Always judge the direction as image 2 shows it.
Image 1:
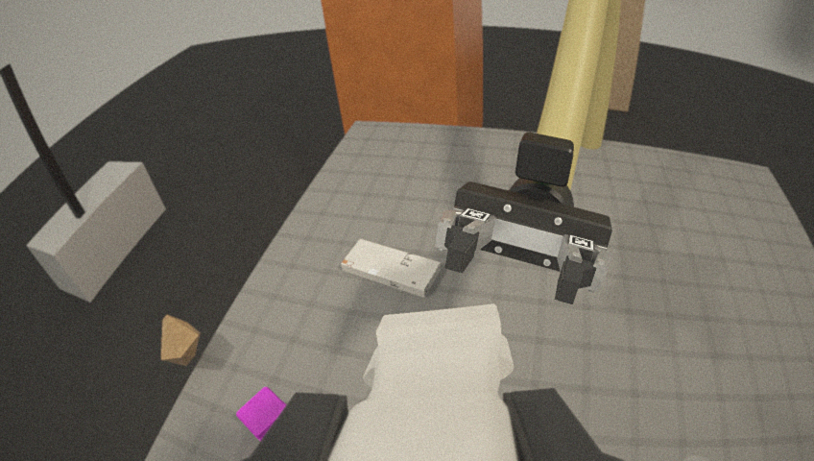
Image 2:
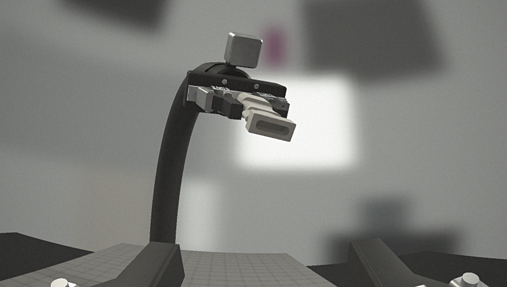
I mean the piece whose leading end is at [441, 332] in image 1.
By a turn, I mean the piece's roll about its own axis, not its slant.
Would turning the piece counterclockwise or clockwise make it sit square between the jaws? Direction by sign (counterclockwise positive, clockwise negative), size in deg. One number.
7
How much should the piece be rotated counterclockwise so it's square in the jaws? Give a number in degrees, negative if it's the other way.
7
